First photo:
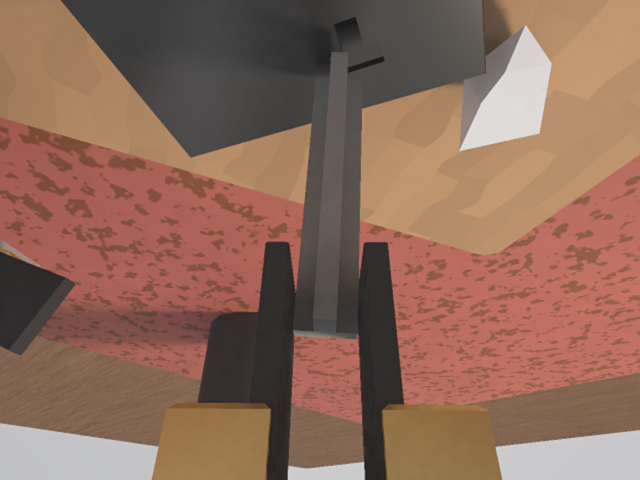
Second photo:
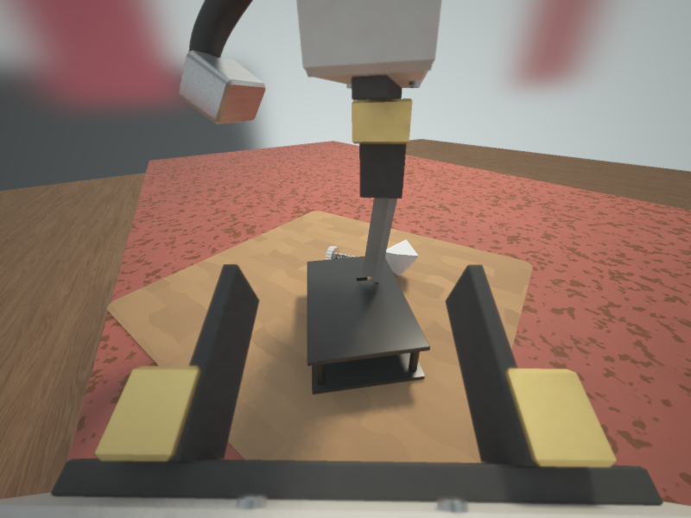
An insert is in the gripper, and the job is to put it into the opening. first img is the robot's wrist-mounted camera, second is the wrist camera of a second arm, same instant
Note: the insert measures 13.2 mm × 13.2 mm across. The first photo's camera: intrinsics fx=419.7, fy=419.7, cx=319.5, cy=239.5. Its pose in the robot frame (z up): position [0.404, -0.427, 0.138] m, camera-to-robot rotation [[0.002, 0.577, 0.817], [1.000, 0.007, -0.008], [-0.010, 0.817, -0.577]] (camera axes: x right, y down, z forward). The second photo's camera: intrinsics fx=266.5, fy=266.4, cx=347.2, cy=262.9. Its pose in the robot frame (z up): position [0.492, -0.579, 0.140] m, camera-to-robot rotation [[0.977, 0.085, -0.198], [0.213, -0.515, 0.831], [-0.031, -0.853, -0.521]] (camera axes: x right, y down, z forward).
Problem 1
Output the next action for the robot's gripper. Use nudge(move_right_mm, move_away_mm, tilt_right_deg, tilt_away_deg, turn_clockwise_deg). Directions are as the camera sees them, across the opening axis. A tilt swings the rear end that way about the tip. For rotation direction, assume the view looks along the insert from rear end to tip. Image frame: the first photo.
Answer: nudge(3.8, -3.5, 4, -8, -19)
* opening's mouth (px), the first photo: (352, 46)
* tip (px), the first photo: (339, 72)
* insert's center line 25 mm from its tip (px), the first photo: (335, 143)
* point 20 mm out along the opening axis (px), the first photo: (354, 90)
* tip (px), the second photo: (371, 275)
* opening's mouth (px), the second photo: (366, 279)
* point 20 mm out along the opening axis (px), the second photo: (366, 255)
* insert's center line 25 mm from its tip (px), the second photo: (376, 245)
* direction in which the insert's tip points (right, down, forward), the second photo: [-0.09, 0.81, 0.58]
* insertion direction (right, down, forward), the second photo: [0.03, 0.85, 0.52]
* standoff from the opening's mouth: 6.6 mm
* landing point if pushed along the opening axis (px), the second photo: (371, 282)
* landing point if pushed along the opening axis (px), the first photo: (338, 59)

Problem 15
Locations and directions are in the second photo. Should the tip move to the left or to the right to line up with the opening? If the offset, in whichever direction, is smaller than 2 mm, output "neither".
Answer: left

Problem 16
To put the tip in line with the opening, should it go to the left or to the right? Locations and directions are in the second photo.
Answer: left

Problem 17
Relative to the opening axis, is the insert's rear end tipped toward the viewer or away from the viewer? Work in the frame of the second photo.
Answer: toward
